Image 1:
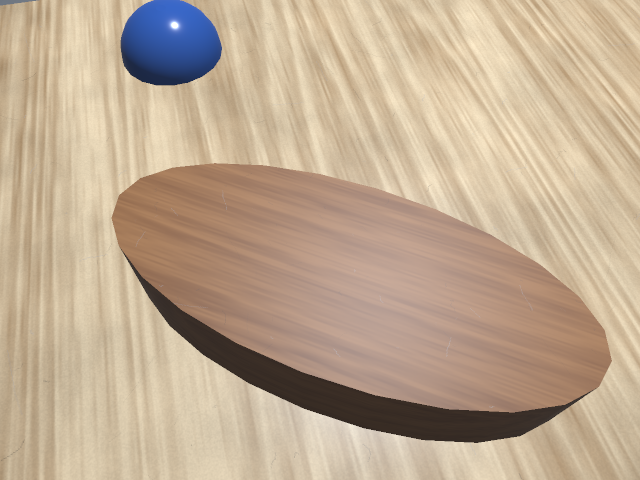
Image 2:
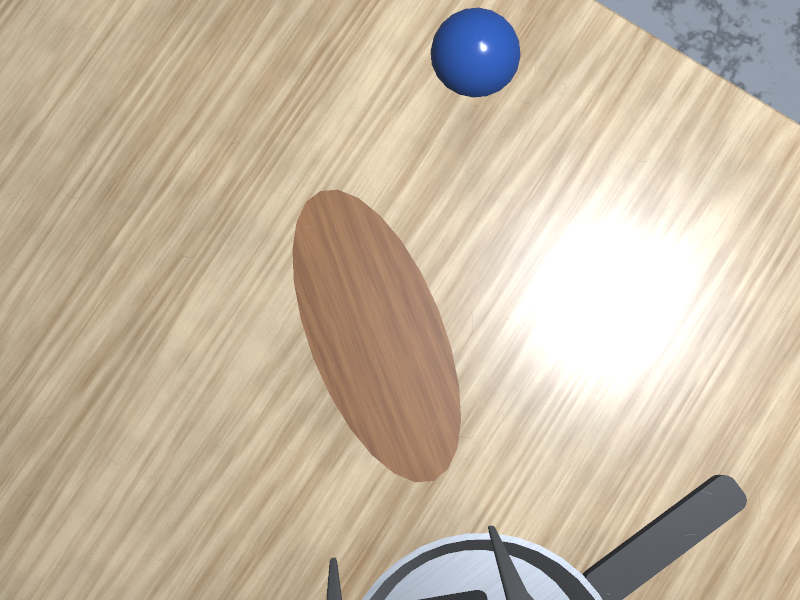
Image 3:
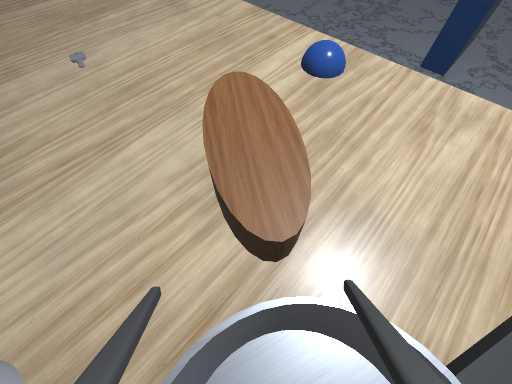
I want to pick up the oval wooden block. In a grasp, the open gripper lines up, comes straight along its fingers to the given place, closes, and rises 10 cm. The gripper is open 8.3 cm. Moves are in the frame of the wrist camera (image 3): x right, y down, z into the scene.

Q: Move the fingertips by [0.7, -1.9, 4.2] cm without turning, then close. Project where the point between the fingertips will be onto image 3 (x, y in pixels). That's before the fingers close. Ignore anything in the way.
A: [265, 231]

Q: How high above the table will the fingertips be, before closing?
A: 3.9 cm

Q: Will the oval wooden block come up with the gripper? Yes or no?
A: No

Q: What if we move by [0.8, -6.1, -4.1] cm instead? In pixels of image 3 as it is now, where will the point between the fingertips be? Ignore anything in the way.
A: [279, 132]

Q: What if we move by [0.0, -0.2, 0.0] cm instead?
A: [252, 283]

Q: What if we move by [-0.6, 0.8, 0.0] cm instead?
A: [238, 305]

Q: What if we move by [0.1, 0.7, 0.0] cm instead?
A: [255, 303]

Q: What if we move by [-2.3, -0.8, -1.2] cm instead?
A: [194, 280]

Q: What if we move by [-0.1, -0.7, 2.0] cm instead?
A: [252, 260]
